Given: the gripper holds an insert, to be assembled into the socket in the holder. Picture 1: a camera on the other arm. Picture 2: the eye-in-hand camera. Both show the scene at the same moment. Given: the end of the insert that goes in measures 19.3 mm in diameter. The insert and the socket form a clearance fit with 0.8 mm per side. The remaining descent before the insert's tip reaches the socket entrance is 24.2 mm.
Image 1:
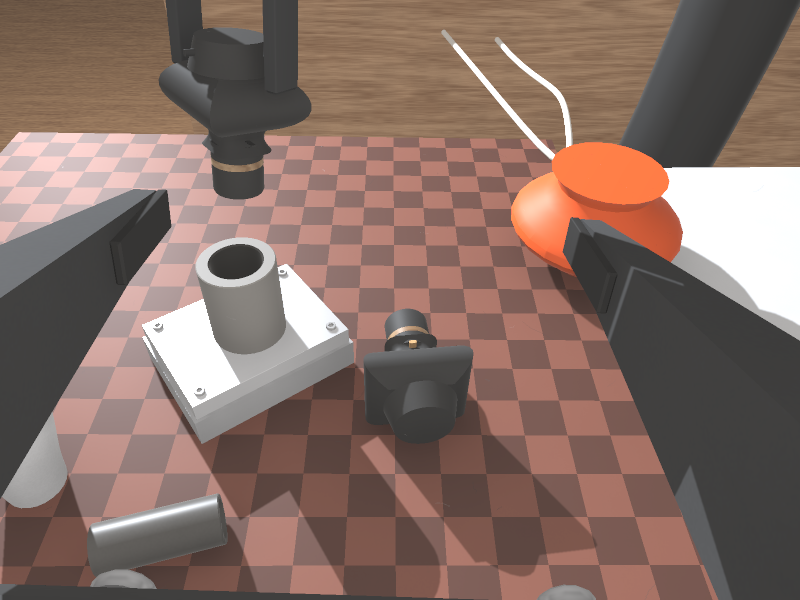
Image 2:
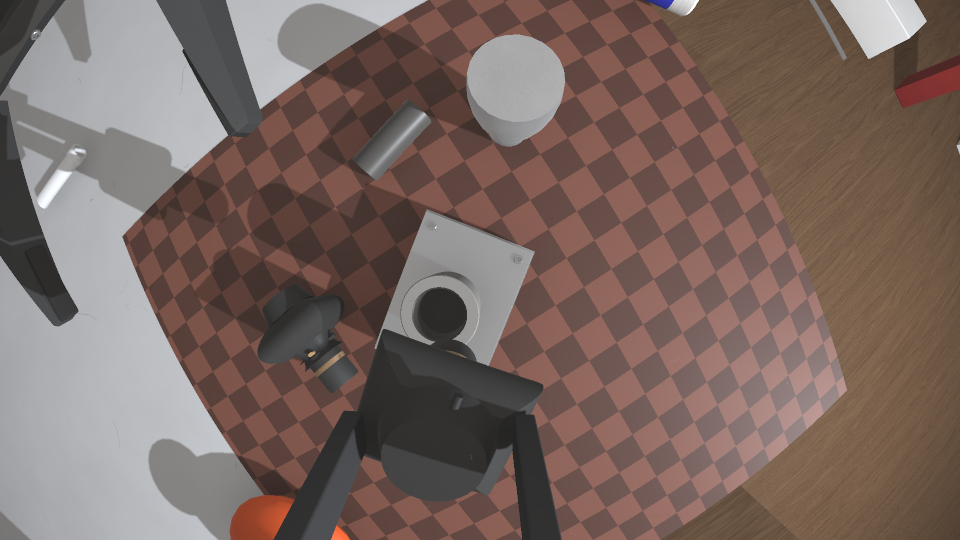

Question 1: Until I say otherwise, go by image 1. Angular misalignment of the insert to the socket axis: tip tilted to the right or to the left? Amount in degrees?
Left, 7°
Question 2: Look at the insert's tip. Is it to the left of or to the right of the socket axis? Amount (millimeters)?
Right, 7 mm
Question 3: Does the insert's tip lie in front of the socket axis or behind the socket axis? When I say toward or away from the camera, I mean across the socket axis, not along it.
Behind
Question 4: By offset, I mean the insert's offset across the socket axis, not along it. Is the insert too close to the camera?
No.
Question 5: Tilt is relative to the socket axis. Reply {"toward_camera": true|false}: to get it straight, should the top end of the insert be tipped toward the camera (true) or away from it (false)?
{"toward_camera": true}
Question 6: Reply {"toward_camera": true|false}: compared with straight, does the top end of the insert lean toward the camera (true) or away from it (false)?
{"toward_camera": false}
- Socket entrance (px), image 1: (236, 261)
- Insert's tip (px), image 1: (239, 189)
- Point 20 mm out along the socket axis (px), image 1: (227, 220)
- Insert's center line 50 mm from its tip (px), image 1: (232, 55)
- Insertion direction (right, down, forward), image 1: [-0.02, 0.73, 0.69]
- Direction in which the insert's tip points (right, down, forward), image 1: [-0.10, 0.82, 0.56]
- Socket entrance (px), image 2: (439, 314)
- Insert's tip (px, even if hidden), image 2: (449, 363)
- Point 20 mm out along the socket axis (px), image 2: (433, 322)
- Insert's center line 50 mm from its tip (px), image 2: (435, 447)
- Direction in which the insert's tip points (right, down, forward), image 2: [0.00, -0.20, 0.98]
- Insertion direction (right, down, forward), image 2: [0.01, -0.03, 1.00]
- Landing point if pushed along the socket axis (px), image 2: (454, 349)
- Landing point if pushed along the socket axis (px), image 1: (248, 238)
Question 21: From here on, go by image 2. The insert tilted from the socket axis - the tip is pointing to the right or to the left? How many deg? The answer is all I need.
Left, 1°
